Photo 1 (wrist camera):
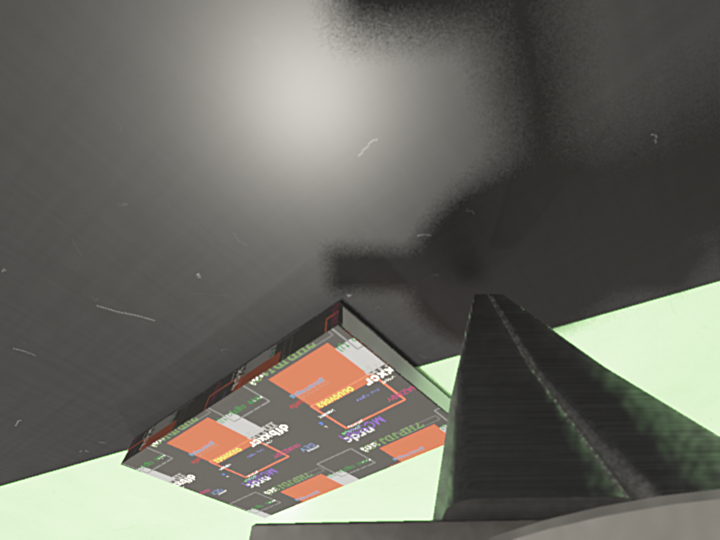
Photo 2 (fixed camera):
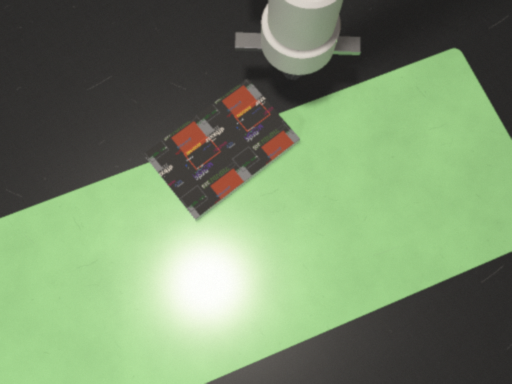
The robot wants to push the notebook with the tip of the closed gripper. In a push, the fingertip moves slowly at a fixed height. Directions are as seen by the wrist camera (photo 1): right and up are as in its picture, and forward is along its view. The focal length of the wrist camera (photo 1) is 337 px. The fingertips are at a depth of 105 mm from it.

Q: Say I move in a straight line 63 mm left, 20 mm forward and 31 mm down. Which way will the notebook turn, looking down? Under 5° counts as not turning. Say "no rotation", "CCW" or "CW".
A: CCW

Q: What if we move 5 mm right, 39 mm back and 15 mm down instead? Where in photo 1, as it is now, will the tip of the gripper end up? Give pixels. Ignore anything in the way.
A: (587, 394)
